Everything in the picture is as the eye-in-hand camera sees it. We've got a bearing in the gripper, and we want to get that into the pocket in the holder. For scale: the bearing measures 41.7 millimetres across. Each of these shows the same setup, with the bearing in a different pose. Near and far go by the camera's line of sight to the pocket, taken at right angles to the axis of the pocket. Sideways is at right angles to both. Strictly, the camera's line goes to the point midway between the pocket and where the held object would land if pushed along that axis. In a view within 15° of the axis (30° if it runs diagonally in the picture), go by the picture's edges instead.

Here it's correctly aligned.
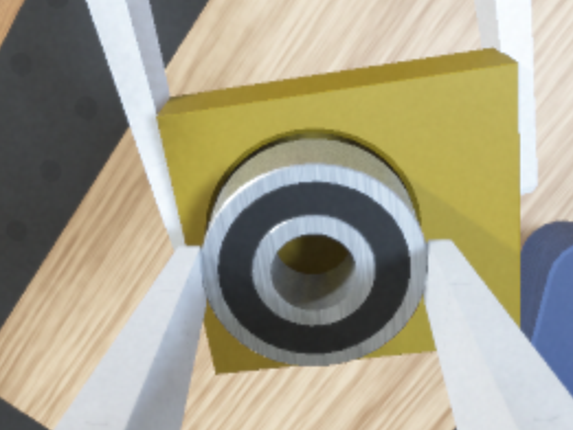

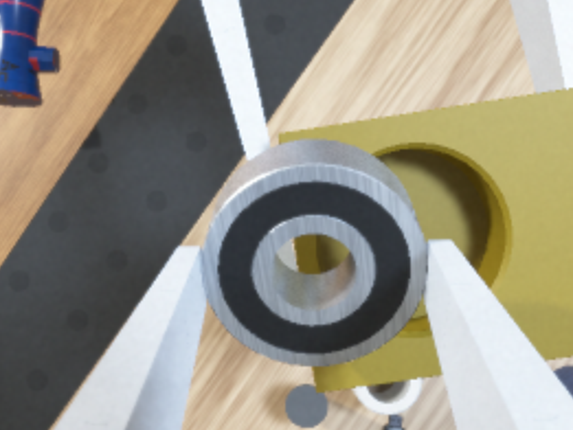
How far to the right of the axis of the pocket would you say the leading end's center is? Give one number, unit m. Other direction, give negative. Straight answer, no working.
-0.0237

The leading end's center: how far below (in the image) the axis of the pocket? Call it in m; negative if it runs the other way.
-0.0024

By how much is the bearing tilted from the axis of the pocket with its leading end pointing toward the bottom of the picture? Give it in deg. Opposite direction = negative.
-17.8
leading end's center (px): (312, 239)
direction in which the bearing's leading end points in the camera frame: [0.05, -0.46, 0.89]

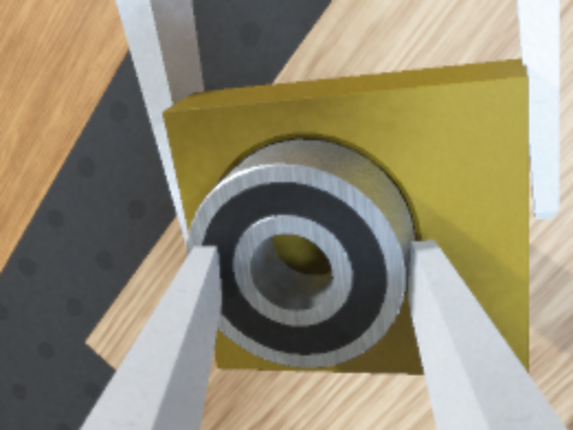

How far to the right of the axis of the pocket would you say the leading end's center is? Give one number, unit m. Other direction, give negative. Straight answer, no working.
0.0001

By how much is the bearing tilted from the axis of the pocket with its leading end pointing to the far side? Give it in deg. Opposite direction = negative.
0.0
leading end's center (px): (310, 240)
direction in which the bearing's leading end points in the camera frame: [0.28, -0.45, 0.85]

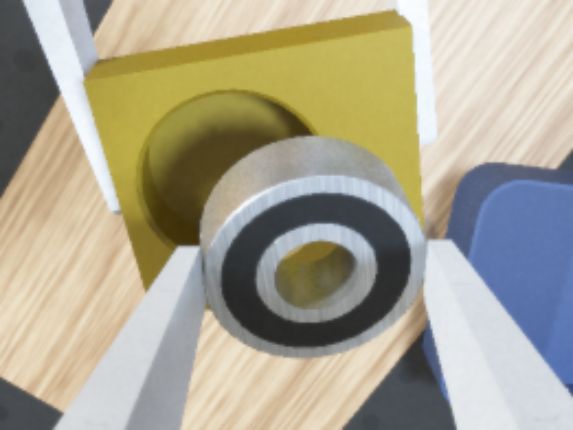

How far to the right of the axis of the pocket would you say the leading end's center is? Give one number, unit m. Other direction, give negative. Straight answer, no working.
0.0143

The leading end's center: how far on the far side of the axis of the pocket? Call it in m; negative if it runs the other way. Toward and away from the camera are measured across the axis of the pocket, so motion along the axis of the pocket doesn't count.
0.0011

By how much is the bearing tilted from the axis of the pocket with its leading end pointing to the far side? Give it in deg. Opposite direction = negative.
-5.8
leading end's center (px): (304, 231)
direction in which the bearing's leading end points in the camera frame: [-0.11, -0.60, 0.79]
